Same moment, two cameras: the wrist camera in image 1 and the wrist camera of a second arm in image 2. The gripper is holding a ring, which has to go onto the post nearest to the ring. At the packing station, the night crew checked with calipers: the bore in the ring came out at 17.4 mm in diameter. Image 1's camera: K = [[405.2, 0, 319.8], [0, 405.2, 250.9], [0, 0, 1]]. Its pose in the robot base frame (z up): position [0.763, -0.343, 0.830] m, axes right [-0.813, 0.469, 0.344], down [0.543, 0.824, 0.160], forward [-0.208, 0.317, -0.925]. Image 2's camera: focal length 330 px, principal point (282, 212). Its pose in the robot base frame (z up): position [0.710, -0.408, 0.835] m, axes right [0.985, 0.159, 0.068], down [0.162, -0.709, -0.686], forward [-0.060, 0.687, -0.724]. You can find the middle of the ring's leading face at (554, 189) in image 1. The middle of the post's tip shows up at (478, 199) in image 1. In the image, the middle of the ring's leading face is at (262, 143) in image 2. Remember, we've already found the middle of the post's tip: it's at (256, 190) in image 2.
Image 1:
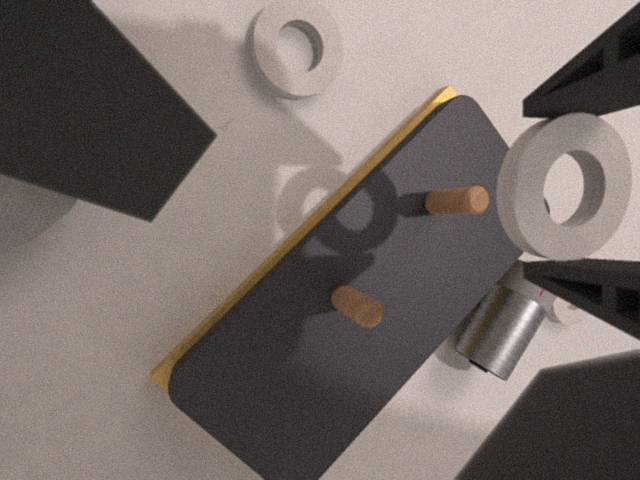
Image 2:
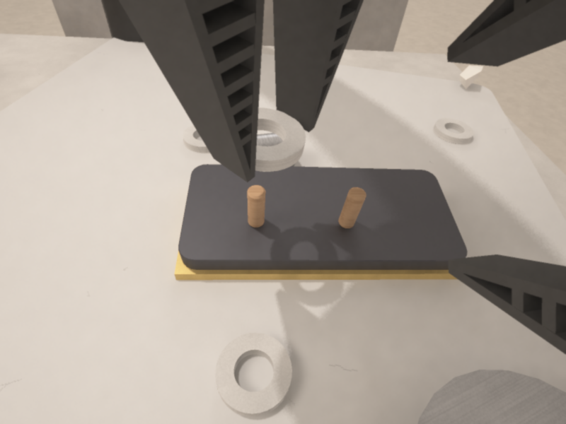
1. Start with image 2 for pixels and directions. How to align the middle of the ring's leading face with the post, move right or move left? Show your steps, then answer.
Leading end at (262, 143), post at (256, 190)
Gap along the axis ≈ 33.5 mm
Pushed straight on, it lands at (261, 196)
Its miss has a component of 4.9 px right
Scale that way ≈ 2.06 px/mm
Offset = 4.9 / 2.06 = 2.4 mm
Answer: left

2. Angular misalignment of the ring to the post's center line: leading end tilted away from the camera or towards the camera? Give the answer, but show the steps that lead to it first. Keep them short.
If it were straight, the ring would be seen about 49° from end-on
It's seen about 51° from end-on
Its tail end leans 51 - 49 = 2° away from the camera, so its leading end points towards the camera
Answer: towards

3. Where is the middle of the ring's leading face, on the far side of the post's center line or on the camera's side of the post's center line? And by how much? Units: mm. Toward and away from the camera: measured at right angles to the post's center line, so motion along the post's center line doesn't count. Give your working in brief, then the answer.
Image 2: leading end at (262, 143), post at (256, 190)
Image 1: leading end at (554, 189), post at (478, 199)
Let g be the gap along the axis, d the offset away from image 2's camera, and s the offset to the right in image 2
s ≈ 2.4 mm
In image 2 it looks 19.0 mm out along the axis: 0.65 g + 0.76 d - 0.01 s = 19.0
In image 1 it looks -1.4 mm across the axis (down is positive): 0.78 d + 0.63 s = -1.4
Solving: g = 33.6 mm, d = -3.7 mm
Answer: 3.7 mm to the camera's side

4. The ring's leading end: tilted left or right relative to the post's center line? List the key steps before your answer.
Leading end at (262, 143)
10 mm back along its center line: (264, 122)
If it were straight, that would be at (263, 123)
The difference has a component of 1.4 px right
At about 2.64 px/mm, that's 1.4 / 2.64 = 0.5 mm
Its tail end leans asin(0.5 / 10) = 3° that way, so its leading end points left
Answer: left
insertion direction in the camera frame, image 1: [-0.27, -0.08, 0.96]
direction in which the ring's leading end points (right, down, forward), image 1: [-0.26, -0.15, 0.95]
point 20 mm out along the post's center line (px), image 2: (256, 161)
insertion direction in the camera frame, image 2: [-0.07, 0.60, 0.80]
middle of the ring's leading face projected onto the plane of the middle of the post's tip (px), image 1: (467, 196)
